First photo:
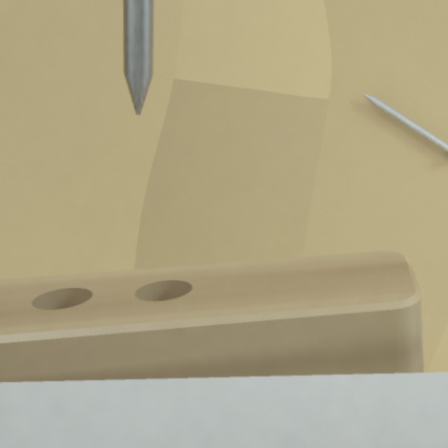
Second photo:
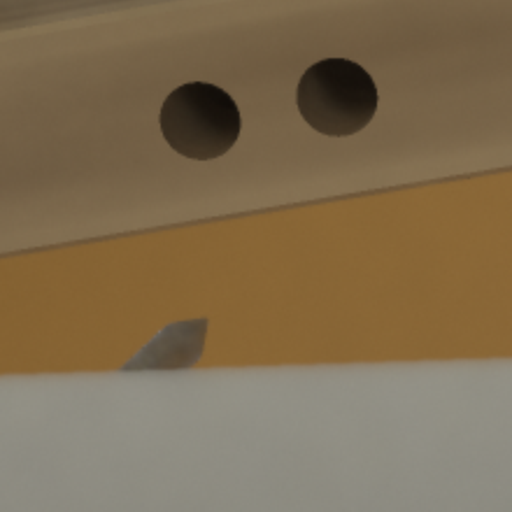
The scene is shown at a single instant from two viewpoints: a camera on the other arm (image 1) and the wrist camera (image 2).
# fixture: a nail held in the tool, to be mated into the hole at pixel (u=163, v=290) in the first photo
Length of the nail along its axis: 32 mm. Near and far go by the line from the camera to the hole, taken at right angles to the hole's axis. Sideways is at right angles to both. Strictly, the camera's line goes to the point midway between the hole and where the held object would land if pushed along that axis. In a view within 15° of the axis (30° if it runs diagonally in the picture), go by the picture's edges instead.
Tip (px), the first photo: (138, 114)
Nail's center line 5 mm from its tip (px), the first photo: (138, 52)
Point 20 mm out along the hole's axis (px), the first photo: (124, 31)
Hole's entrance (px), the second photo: (200, 121)
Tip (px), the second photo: (205, 320)
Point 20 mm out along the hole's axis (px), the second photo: (113, 234)
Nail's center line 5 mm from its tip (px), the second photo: (168, 355)
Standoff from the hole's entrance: 13 mm
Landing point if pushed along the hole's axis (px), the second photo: (249, 241)
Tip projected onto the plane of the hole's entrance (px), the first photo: (160, 260)

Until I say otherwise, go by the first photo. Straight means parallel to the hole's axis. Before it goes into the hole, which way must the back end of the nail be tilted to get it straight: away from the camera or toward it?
The back end must be tilted 4° away from the camera.

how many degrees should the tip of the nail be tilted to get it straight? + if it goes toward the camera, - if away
+4°

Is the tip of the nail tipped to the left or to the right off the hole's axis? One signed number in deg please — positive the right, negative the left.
-8

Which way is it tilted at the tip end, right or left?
left

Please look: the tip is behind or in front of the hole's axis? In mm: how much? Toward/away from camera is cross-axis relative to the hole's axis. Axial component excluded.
7 mm behind

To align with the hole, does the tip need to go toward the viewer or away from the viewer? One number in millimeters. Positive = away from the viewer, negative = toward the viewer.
-7
